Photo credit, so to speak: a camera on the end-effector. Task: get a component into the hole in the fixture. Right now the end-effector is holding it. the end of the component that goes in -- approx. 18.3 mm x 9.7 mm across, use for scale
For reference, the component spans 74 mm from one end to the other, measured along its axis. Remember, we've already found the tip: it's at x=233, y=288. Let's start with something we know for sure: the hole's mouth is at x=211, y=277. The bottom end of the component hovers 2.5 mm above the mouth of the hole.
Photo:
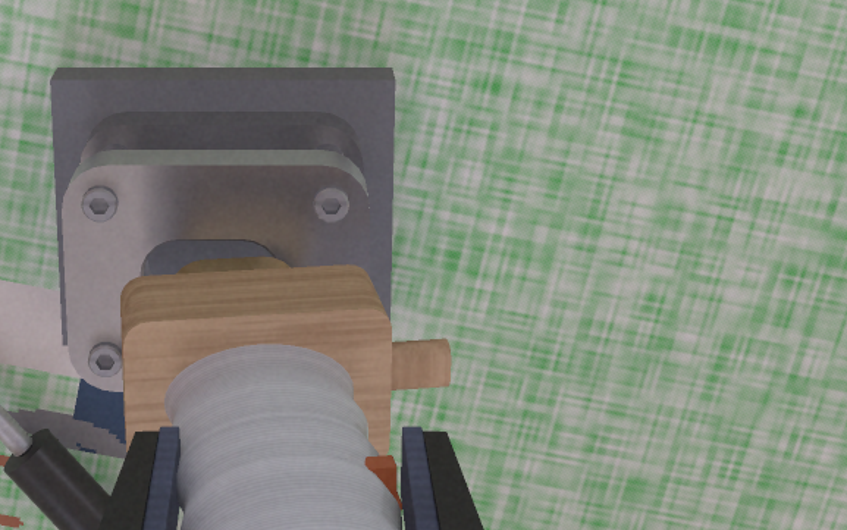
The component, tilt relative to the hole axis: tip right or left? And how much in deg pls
Left, 8°
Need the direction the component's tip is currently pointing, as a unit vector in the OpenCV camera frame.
[-0.14, -0.28, 0.95]
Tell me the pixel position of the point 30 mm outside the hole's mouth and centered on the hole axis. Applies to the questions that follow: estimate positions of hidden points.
x=198, y=375
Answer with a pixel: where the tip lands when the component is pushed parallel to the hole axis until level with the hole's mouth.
x=233, y=281
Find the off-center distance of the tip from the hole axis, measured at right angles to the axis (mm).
3.3 mm
